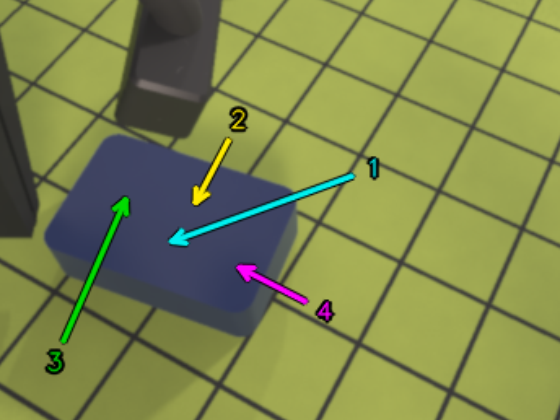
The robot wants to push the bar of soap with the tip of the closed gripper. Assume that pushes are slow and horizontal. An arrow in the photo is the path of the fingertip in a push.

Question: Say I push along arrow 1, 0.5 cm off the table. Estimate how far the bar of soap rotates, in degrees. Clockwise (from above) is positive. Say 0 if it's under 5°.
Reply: 19
